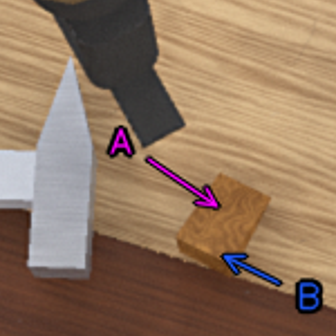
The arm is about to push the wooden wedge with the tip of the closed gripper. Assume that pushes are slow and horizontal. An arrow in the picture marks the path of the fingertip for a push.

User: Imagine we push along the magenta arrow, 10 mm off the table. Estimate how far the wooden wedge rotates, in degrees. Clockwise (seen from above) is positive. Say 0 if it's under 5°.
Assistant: 25
